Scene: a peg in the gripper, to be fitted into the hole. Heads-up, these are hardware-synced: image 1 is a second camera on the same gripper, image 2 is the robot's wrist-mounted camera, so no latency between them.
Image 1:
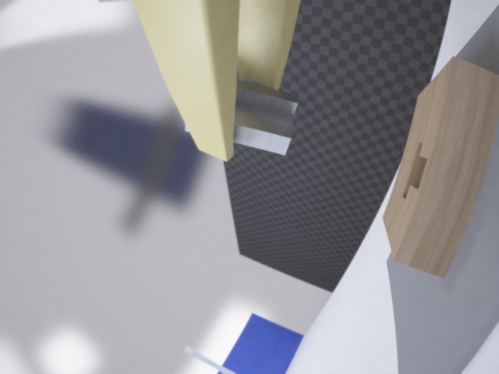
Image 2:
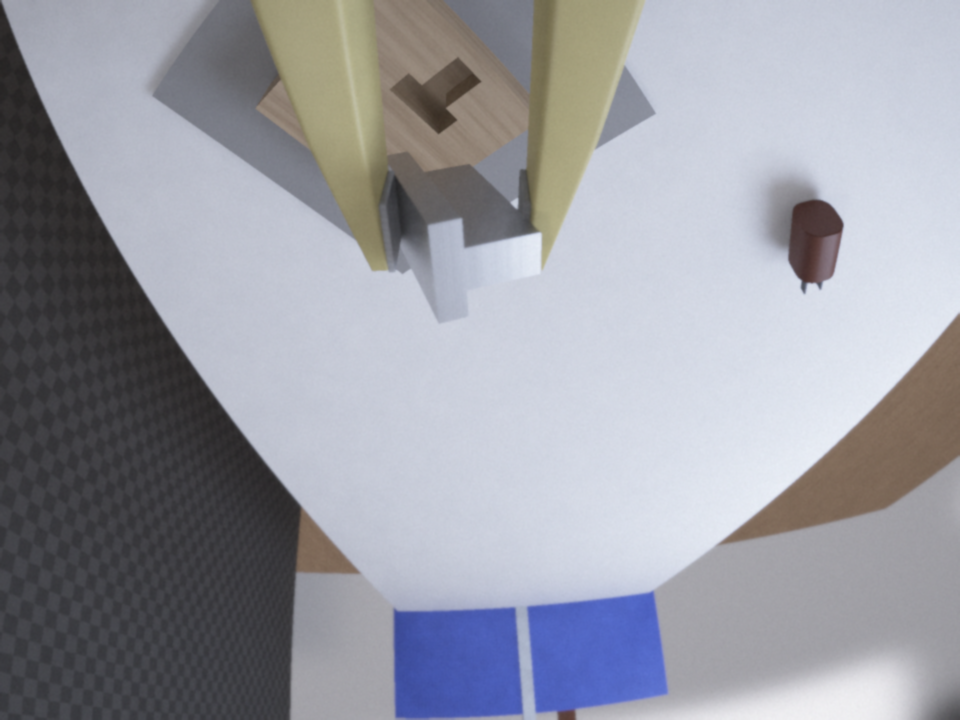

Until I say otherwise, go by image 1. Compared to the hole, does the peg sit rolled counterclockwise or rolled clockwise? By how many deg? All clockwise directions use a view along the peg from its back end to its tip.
39 deg clockwise
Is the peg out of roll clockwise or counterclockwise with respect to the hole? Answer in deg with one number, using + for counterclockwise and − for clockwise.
-39
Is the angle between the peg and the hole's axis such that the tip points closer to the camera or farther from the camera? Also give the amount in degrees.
22 deg farther
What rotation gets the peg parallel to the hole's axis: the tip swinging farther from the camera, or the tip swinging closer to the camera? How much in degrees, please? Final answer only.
22 deg closer
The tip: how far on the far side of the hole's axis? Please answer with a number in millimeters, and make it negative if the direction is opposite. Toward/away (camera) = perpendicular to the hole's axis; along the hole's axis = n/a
4.1
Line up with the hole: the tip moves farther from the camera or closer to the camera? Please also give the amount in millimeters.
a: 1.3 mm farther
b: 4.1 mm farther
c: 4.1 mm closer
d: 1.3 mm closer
c
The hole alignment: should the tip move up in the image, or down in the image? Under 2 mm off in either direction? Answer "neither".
neither
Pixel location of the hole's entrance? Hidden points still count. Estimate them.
x=416, y=170
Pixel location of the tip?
x=290, y=129
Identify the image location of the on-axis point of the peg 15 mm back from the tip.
x=261, y=122
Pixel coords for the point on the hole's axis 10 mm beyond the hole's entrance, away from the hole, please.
x=397, y=163
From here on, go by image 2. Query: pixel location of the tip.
x=430, y=187
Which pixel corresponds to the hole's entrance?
x=441, y=91
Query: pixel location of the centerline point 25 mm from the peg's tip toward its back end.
x=454, y=220
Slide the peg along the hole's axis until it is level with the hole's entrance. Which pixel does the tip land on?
x=433, y=96
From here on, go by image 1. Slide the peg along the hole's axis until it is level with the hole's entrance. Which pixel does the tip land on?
x=415, y=169
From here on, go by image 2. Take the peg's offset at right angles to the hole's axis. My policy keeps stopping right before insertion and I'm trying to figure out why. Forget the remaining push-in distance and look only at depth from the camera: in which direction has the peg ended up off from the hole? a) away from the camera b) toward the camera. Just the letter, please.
a
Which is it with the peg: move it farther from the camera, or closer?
Move it closer to the camera, 2.6 mm.
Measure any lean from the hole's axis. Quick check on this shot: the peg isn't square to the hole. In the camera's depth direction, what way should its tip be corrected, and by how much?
Toward the camera, 15°
